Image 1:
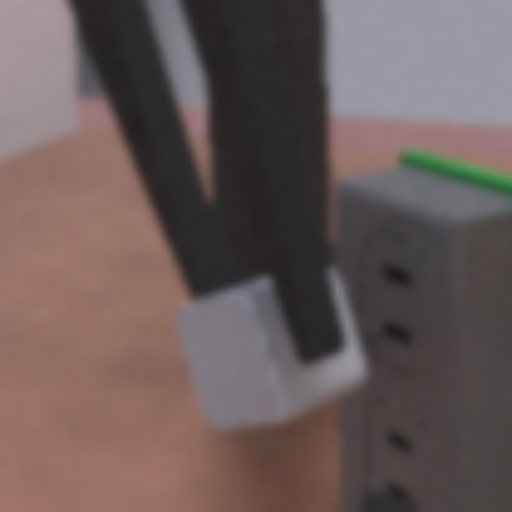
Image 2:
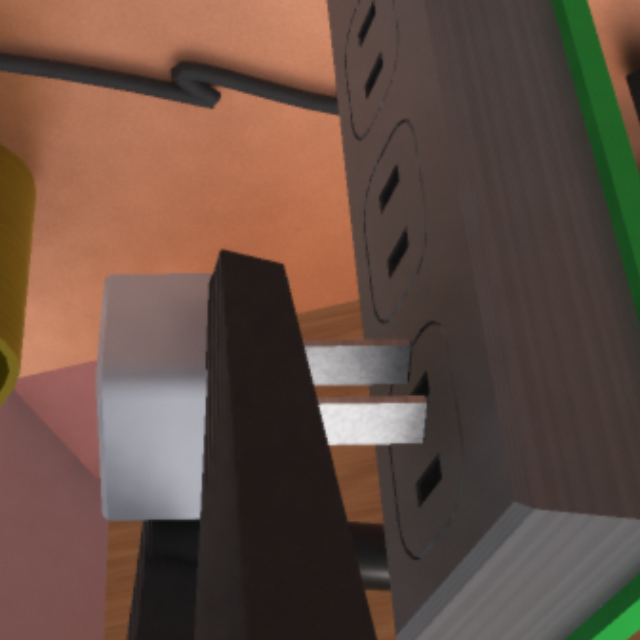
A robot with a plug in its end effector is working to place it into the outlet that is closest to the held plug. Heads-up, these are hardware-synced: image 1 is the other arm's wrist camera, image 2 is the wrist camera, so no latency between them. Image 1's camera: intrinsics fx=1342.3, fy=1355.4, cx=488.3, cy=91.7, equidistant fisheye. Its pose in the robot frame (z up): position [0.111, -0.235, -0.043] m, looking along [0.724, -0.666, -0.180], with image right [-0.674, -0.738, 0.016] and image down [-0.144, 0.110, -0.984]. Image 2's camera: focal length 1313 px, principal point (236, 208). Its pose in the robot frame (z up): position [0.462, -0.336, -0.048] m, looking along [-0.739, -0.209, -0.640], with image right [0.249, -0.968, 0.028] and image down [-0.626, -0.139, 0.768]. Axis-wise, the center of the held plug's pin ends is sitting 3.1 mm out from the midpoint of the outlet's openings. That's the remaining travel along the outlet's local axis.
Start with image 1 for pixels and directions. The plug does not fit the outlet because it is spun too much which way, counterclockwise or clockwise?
counterclockwise

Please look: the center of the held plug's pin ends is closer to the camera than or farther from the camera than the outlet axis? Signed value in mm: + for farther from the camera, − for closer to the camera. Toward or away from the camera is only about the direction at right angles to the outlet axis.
+7.9

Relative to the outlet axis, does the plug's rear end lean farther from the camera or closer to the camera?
closer

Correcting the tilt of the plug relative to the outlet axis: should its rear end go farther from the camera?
yes
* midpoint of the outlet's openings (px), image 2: (422, 438)
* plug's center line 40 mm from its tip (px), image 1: (230, 363)
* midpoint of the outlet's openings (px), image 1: (397, 304)
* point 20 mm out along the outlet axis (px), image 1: (319, 325)
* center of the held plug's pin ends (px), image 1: (364, 310)
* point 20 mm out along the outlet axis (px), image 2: (279, 422)

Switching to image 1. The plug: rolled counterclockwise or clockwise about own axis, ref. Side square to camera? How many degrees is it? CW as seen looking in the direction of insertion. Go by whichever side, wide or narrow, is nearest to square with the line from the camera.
Hard to tell from this view: somewhere between 31 deg clockwise and 1 deg clockwise. I'd look again from closer, or from another side.
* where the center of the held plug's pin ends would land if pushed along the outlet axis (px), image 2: (440, 392)
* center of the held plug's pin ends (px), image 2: (418, 389)
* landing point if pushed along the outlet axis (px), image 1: (375, 307)
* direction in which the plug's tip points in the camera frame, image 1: [0.57, -0.13, 0.81]

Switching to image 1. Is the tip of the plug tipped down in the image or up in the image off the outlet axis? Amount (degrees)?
up, 5 deg

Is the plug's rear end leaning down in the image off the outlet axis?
yes

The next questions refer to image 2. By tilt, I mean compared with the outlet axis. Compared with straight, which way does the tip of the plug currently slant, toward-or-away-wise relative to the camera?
Toward the camera

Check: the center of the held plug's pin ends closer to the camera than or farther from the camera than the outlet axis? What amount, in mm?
closer, 4.8 mm

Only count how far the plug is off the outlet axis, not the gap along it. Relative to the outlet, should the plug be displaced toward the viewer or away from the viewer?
Away from the viewer

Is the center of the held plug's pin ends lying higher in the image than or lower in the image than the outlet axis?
higher

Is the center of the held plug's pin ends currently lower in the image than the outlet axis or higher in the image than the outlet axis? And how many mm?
higher, 6.3 mm
